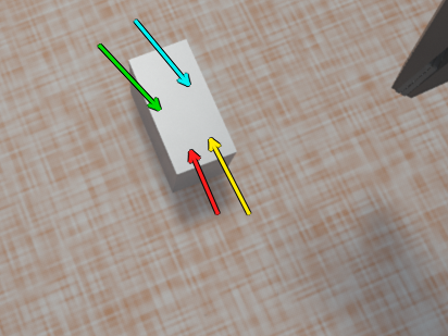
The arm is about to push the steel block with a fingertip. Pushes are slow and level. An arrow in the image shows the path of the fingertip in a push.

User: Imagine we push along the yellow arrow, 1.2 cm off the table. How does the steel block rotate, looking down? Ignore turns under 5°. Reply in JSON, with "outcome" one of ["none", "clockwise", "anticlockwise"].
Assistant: {"outcome": "anticlockwise"}
